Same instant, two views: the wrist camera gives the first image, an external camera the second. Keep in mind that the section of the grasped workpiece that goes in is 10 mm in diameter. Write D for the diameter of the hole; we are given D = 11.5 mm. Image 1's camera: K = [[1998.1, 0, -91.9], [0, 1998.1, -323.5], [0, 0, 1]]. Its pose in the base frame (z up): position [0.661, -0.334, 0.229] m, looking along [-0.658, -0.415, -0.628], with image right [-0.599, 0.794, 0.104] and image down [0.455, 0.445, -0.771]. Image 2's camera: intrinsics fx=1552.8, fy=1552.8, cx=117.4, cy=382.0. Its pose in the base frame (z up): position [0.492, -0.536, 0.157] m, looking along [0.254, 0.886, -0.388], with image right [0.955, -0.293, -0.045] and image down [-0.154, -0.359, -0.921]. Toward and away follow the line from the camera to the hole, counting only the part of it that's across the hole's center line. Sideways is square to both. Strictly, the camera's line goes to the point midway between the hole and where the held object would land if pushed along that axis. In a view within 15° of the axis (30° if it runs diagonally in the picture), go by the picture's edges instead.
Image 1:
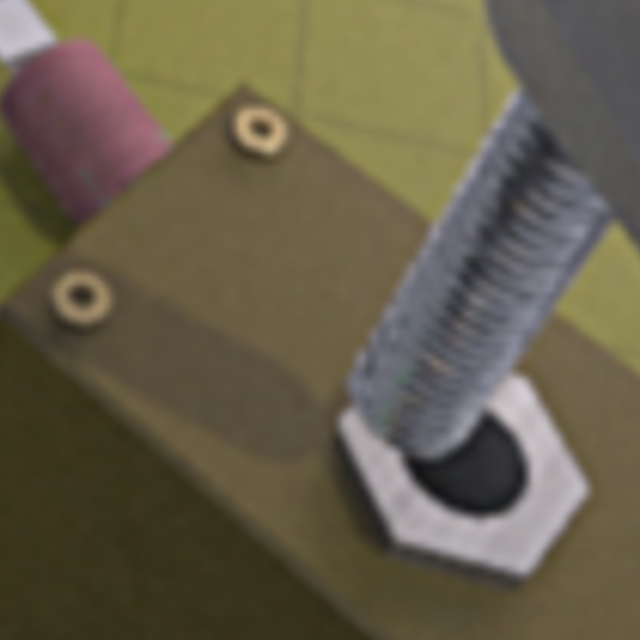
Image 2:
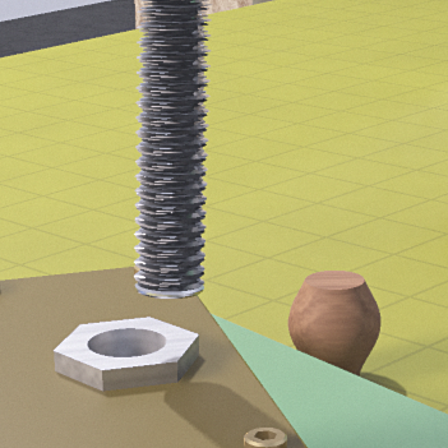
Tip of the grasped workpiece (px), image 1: [408, 401]
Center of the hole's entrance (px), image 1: [463, 455]
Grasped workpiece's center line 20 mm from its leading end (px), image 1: [485, 281]
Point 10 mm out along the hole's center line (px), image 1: [496, 391]
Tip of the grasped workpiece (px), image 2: [169, 290]
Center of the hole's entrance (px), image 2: [126, 342]
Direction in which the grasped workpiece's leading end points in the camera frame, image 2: [-0.01, 0.95, 0.31]
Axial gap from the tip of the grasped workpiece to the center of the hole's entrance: 8.9 mm
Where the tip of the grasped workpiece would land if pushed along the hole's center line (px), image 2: [171, 350]
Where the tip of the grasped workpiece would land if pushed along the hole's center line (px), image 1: [381, 458]

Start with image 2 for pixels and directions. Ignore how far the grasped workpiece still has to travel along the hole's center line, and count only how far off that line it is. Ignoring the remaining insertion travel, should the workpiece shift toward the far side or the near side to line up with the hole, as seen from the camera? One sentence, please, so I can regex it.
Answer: It should shift toward the far side.

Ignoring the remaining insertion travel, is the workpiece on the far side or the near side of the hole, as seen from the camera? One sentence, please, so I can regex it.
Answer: It is on the near side.

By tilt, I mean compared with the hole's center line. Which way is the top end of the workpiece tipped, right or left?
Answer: It's tipped right.

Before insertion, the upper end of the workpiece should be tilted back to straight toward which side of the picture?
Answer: Left

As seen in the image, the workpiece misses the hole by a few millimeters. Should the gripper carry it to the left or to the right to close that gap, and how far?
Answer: To the left, 6.3 mm

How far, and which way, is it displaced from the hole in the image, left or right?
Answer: 6.3 mm right

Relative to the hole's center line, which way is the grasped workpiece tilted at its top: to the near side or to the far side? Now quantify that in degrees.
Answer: 5.0° to the far side

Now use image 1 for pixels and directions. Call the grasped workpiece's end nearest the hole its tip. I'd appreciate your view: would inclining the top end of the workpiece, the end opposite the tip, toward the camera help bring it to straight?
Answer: No
